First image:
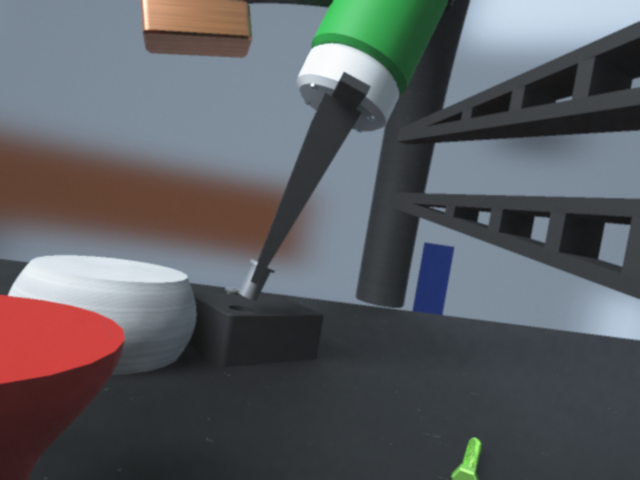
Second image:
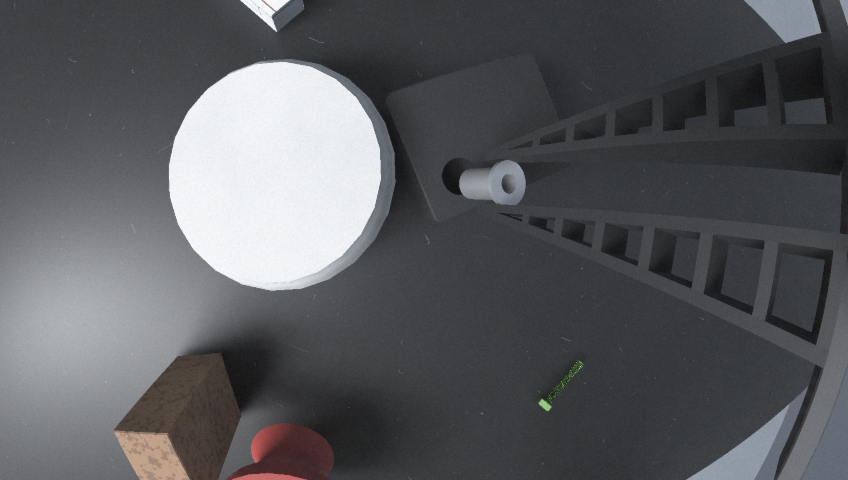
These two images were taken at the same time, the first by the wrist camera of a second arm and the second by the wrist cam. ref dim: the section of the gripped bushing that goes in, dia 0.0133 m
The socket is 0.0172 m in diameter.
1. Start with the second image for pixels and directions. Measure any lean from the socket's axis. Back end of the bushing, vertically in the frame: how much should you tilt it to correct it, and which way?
2.5°, up
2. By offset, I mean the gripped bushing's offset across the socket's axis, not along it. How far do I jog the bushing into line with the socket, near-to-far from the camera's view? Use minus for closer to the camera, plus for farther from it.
-1.8 mm
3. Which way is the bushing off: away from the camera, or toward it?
away
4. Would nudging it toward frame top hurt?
No
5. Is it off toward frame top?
No
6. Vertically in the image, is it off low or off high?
Low
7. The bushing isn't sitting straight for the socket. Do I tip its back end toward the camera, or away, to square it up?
Toward
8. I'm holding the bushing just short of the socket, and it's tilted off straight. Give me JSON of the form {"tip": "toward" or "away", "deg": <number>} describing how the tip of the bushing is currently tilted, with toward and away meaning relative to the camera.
{"tip": "toward", "deg": 16.8}
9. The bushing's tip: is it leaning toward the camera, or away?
toward
